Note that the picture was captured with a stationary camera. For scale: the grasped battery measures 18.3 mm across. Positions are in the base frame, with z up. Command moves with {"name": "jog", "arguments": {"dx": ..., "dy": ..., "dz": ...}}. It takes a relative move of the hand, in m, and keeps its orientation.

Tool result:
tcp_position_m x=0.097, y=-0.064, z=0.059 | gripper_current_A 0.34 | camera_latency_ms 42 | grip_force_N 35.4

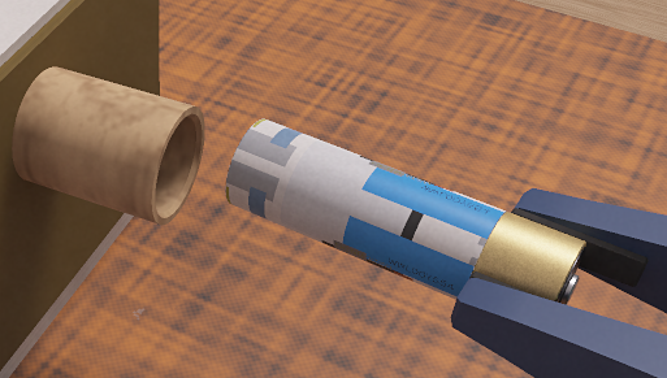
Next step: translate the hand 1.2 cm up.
{"name": "jog", "arguments": {"dx": 0.000, "dy": 0.000, "dz": 0.012}}
